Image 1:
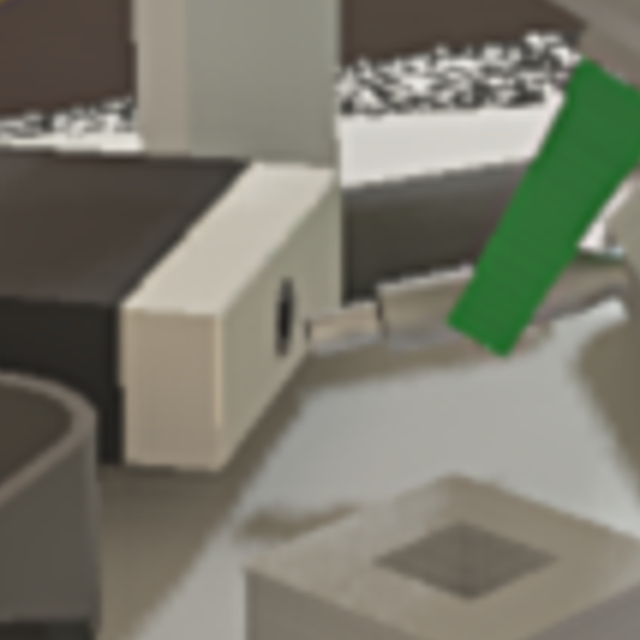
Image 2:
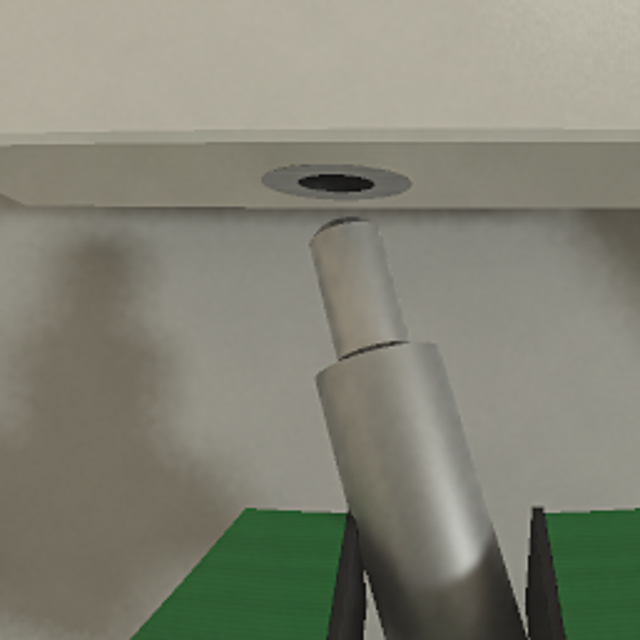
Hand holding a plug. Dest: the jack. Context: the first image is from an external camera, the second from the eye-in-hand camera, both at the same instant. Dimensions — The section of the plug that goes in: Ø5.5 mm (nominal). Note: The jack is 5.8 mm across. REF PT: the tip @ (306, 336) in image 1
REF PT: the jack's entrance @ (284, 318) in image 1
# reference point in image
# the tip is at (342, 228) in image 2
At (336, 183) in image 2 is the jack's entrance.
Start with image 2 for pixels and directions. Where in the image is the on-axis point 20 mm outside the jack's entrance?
(331, 456)

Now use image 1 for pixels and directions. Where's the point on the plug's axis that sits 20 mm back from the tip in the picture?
(448, 307)

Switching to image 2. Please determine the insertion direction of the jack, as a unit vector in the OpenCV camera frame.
[0.00, -0.97, 0.24]

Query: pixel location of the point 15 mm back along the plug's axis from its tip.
(392, 417)

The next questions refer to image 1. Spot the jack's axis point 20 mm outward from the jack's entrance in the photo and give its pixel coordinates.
(427, 329)

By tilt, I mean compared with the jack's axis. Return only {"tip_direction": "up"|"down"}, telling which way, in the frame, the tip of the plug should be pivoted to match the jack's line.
{"tip_direction": "up"}

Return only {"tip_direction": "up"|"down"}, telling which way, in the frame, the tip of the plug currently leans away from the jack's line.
{"tip_direction": "down"}

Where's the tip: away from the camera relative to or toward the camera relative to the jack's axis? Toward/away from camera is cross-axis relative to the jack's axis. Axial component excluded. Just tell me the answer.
away

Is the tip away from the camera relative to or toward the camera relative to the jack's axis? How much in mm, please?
1.0 mm away

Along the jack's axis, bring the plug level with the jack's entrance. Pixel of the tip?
(285, 334)

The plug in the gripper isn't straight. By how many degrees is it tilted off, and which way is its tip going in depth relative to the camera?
11.5°, tip toward the camera

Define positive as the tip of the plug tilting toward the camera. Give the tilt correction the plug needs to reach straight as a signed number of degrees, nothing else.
-11.5

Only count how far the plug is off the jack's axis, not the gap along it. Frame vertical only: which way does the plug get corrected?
Toward the top

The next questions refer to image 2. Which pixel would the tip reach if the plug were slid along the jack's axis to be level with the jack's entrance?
(343, 190)

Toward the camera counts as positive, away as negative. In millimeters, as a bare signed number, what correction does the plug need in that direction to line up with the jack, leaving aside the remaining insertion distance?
2.3

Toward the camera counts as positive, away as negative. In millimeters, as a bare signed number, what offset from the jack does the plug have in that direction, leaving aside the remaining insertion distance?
-2.3

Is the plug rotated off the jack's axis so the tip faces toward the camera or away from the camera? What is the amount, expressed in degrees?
13.3 degrees away

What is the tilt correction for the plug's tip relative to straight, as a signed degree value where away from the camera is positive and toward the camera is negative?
-13.3°
